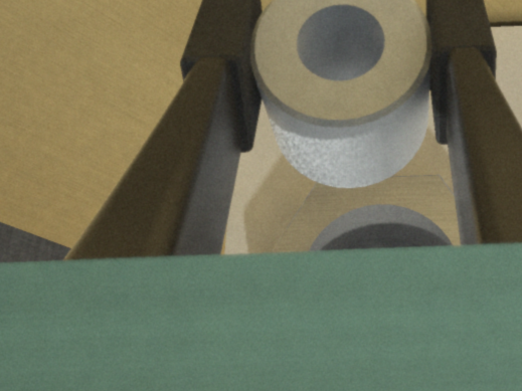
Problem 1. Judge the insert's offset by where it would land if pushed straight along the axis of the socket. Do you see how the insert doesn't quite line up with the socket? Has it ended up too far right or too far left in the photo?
It's ended up too far left.
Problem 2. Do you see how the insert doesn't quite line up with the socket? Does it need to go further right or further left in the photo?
It needs to go further right.
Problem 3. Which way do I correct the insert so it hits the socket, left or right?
right
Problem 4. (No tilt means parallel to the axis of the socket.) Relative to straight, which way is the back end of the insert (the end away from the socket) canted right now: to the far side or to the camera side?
Camera side
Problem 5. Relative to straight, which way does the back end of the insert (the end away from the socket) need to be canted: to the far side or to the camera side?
Far side
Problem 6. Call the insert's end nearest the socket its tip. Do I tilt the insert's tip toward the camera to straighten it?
Yes.
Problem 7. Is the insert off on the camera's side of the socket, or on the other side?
the other side
